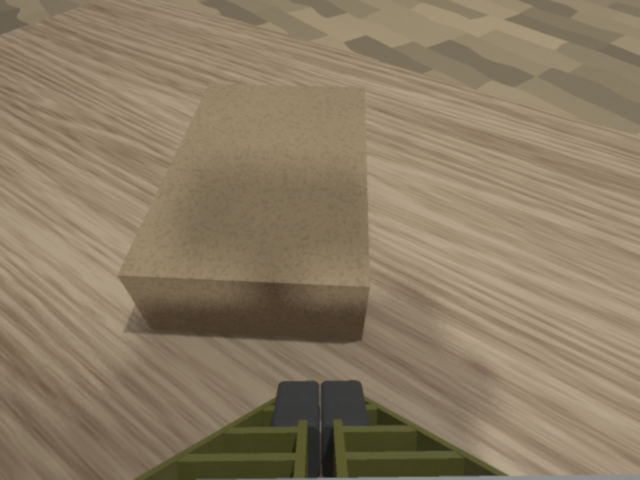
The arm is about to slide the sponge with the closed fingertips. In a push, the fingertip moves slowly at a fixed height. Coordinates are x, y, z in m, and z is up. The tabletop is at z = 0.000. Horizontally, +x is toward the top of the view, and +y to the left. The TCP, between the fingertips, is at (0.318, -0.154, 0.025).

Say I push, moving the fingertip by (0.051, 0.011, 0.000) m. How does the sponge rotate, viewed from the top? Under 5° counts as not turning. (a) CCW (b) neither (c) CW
b

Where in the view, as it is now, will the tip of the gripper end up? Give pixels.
(286, 243)

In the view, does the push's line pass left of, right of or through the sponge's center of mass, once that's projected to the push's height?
Through it

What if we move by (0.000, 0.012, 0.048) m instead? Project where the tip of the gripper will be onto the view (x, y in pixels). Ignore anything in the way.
(239, 287)

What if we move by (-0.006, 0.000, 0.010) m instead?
(319, 414)

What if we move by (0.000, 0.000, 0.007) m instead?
(320, 392)

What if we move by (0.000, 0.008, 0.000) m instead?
(286, 404)

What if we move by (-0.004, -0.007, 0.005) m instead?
(351, 415)
